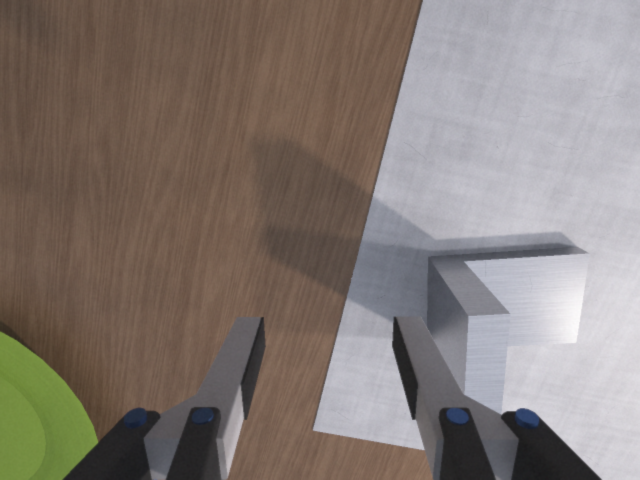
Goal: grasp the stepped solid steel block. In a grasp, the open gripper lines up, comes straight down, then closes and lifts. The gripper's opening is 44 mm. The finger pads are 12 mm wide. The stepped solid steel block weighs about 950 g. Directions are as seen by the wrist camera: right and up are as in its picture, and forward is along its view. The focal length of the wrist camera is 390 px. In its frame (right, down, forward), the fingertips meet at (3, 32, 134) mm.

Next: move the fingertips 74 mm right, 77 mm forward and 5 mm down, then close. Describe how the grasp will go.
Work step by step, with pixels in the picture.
Open fingertips: (420, 307) and (501, 307)
Their height above the table: 31 mm
Way in: clear.
The fingers overlap it by 40 mm from their tips.
Width at the pads: 17 mm
Once gripped, the pads press on it head-on.
Weight: about 950 g
Center of mass: (483, 317), 21 mm horizontally from the middle of where it's gripped
The pads can hold that.
Answer: It's held firmly, and lifts cleanly.
